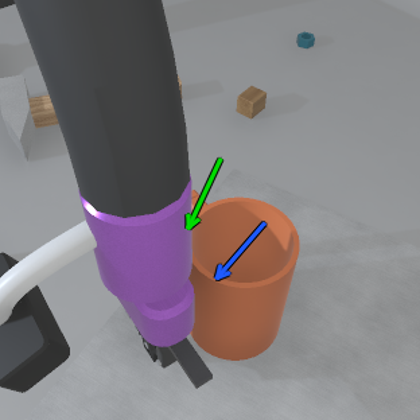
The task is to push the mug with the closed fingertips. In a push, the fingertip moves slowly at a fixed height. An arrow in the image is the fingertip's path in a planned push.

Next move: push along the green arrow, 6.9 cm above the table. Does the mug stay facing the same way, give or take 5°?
No
